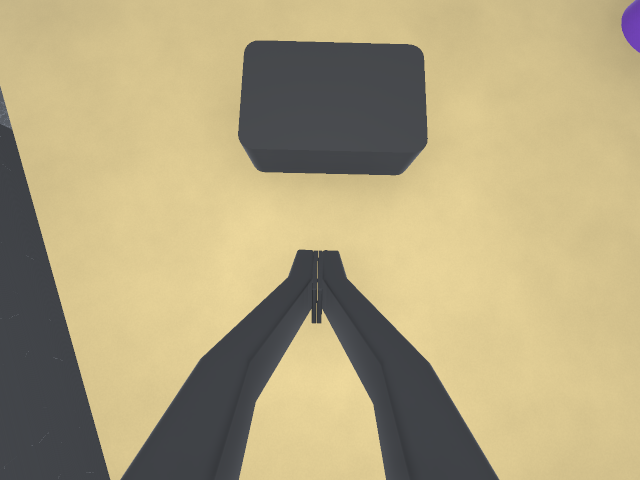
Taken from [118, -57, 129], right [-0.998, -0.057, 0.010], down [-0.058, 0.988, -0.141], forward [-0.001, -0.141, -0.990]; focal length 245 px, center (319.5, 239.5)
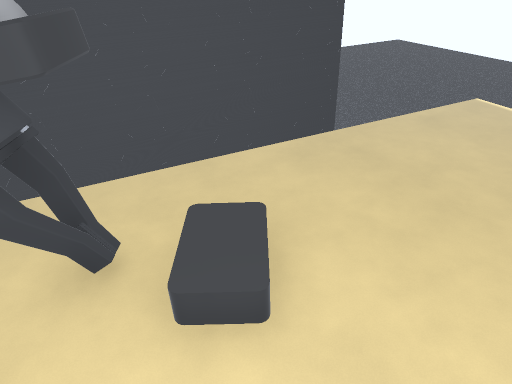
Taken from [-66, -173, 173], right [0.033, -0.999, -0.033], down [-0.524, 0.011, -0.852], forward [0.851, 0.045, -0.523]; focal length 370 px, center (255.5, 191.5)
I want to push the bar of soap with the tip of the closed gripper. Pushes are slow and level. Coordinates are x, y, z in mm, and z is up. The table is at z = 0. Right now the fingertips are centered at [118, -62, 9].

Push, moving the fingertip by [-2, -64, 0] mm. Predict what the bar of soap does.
It slides along with almost no turn.

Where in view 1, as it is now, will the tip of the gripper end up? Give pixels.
[328, 143]

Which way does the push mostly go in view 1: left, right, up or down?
up

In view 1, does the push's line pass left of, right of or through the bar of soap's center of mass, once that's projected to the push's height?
Through it

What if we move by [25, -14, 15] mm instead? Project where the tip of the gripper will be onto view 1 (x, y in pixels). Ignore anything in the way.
[262, 228]

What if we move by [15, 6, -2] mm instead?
[287, 276]
